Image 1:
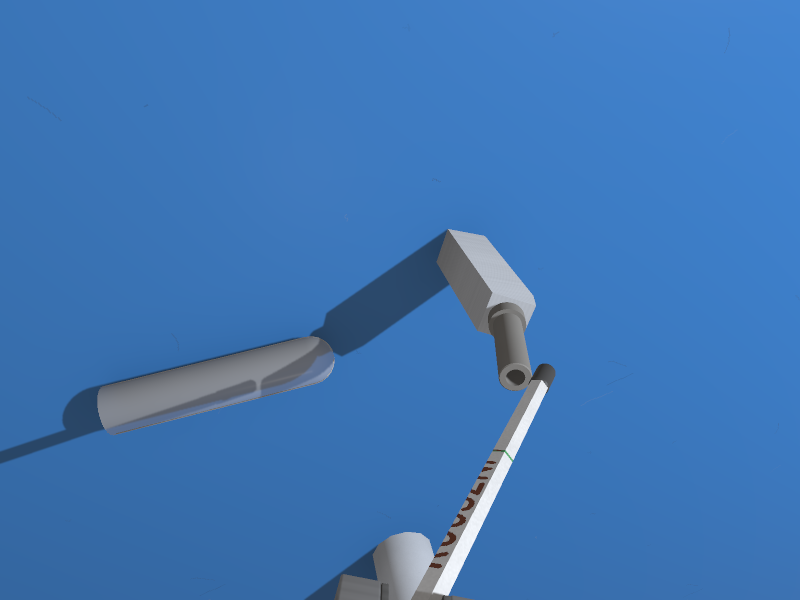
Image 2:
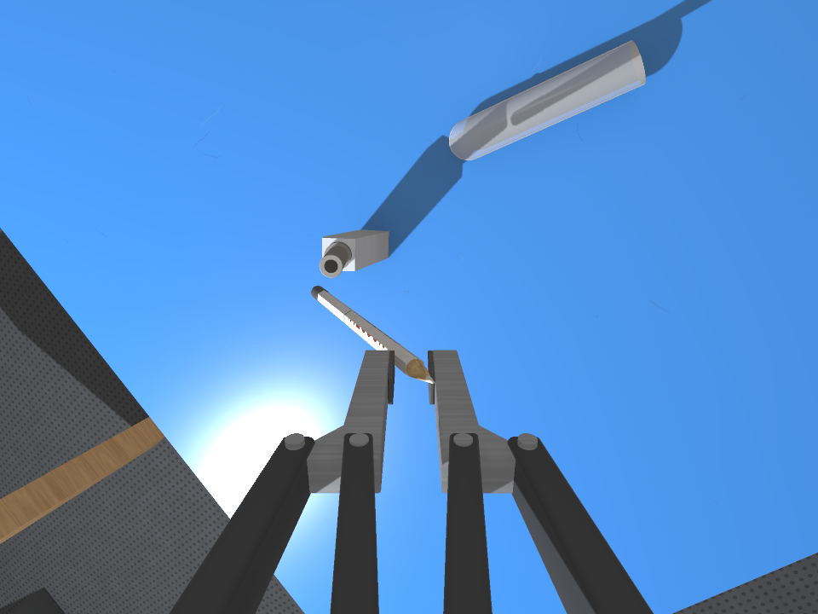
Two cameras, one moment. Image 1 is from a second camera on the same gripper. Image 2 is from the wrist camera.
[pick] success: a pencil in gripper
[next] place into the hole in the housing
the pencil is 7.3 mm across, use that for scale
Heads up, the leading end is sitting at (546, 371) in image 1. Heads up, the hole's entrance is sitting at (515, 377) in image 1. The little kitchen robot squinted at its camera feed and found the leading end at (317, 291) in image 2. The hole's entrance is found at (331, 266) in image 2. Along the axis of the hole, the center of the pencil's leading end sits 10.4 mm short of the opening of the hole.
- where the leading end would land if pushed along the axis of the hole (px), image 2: (319, 288)
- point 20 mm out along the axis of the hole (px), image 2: (327, 272)
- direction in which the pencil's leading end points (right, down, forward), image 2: [-0.41, -0.21, 0.89]
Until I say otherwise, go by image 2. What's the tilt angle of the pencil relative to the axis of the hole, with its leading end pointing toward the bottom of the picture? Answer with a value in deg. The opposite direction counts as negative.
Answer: 0
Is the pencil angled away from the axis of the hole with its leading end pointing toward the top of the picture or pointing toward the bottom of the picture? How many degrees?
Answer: 0 degrees
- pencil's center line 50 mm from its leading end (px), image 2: (343, 312)
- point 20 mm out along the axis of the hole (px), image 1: (520, 407)
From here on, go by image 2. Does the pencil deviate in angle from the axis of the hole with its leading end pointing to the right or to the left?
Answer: left
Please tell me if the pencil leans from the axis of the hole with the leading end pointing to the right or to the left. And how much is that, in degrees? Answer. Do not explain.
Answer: left, 21 degrees
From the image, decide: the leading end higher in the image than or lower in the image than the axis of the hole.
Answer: lower
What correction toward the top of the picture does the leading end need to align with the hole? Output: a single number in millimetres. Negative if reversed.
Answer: 12.4
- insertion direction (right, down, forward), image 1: [0.09, -0.44, 0.89]
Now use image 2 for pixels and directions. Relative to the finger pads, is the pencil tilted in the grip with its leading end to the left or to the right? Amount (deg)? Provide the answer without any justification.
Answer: left, 24 degrees
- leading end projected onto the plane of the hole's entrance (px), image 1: (542, 356)
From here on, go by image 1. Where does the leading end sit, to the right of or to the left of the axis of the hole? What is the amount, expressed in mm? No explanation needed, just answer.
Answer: right, 12.0 mm
